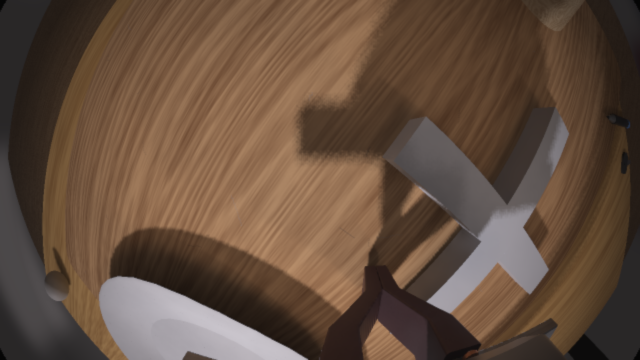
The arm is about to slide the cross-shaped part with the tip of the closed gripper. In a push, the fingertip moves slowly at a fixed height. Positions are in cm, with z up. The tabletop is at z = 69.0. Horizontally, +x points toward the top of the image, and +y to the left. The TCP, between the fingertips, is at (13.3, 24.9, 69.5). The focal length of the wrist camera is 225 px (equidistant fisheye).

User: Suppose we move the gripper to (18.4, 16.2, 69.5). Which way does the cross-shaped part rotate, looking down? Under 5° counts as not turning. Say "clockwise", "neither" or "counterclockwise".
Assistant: clockwise
